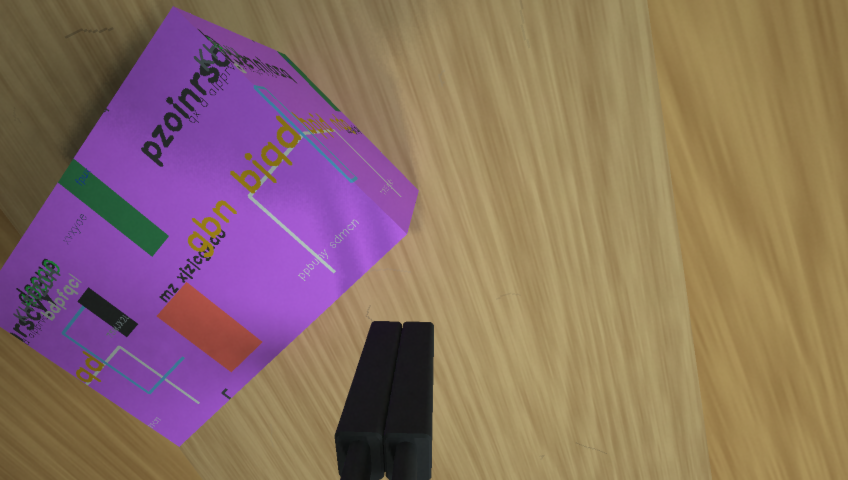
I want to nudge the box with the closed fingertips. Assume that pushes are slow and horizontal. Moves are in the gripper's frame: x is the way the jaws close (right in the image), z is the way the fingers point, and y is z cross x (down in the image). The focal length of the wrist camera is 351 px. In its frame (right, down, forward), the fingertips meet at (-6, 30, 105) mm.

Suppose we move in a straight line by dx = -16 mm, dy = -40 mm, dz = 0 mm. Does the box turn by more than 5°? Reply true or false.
true

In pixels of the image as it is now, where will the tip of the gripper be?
(337, 209)

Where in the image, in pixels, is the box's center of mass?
(235, 239)
